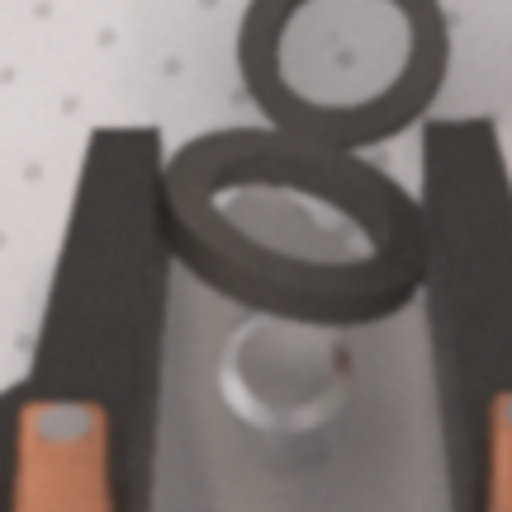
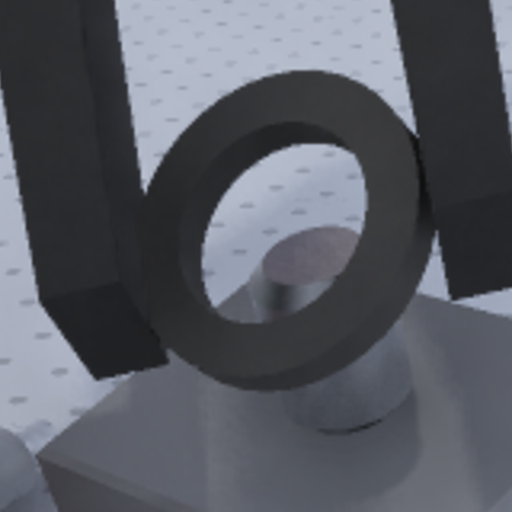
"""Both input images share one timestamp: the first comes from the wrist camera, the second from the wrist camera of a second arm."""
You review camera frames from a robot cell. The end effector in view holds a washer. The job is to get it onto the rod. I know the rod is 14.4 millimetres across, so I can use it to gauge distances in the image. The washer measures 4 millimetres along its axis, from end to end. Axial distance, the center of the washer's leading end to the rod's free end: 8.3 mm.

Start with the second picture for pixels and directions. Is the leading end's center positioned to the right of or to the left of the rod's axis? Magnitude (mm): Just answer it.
left, 1.6 mm
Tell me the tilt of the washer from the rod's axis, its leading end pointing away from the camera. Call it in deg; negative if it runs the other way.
29
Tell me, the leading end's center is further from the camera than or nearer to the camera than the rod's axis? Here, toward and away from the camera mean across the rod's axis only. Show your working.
The second picture: leading end at [292, 241], rod at [312, 254]
The first picture: leading end at [289, 239], rod at [286, 363]
Let g be the gap along the axis, d the offset away from the second picture's camera, and s the offset to the right in the second picture
s ≈ -1.6 mm
In the second picture it looks 1.7 mm out along the axis: 0.87 g + 0.5 d = 1.7
In the first picture it looks 13.3 mm out along the axis: 0.35 g - 0.93 d - 0.06 s = 13.3
Solving: g = 8.3 mm, d = -11.1 mm
Answer: nearer
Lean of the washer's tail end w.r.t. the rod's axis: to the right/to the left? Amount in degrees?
left, 20°
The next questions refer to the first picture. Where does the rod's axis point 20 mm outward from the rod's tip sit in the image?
[283, 292]
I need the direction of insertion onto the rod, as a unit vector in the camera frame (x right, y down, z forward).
[0.00, 0.49, 0.87]
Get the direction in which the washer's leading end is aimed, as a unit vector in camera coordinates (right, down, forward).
[-0.28, 0.83, 0.47]
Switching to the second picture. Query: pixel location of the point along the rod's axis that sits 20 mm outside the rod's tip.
[265, 70]
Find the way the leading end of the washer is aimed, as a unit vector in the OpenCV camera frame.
[0.46, 0.19, 0.87]
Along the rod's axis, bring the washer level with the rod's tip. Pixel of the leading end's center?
[311, 316]
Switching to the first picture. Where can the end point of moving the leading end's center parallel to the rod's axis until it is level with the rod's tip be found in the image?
[290, 270]
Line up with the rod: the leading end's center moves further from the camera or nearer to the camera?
nearer
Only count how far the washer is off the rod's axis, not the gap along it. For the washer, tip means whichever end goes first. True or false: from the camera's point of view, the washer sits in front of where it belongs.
False
